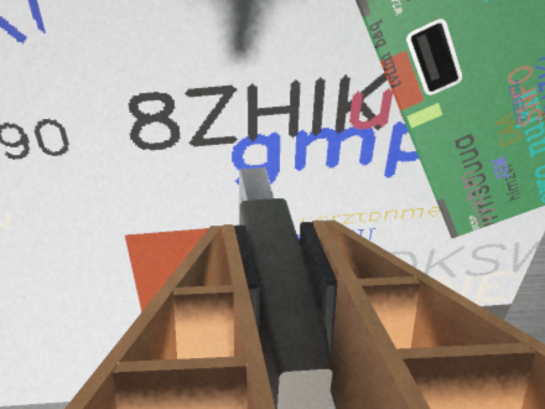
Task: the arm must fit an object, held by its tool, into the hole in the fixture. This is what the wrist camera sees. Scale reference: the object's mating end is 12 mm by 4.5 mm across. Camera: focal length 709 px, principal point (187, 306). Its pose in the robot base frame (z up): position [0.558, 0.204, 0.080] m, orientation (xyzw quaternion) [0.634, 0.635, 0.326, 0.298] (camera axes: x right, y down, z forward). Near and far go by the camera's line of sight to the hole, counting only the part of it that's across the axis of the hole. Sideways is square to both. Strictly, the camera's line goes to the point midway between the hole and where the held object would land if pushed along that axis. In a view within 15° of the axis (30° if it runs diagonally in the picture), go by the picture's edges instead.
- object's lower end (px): (251, 198)
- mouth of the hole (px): (435, 58)
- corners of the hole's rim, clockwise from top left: (409, 36), (441, 20), (459, 79), (429, 92)
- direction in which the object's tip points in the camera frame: [-0.06, -0.65, 0.75]
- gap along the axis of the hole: 15 mm
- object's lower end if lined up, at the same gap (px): (459, 115)
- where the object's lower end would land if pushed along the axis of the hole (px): (244, 140)
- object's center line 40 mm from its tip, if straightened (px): (277, 401)

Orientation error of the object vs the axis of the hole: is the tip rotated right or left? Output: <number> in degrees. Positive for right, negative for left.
-6

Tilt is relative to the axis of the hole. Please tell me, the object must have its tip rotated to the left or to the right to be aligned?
To the right.

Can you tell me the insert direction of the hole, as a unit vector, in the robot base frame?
[0.00, 0.00, -1.00]

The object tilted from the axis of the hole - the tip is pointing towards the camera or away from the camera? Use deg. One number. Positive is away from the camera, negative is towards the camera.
+10

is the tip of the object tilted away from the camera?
yes

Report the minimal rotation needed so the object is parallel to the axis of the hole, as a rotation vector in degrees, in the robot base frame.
[1, 11, 0]

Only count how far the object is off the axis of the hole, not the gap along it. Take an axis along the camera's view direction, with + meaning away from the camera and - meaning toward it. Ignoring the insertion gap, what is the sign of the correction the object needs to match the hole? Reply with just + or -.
-

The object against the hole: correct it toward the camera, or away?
toward the camera

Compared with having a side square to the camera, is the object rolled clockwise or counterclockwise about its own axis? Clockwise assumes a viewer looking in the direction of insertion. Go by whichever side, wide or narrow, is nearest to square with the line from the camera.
clockwise

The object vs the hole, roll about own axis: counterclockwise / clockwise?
clockwise

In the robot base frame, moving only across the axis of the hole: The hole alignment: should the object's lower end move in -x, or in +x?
-x

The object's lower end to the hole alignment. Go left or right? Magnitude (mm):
right, 35 mm

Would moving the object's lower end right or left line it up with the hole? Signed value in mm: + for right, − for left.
+35
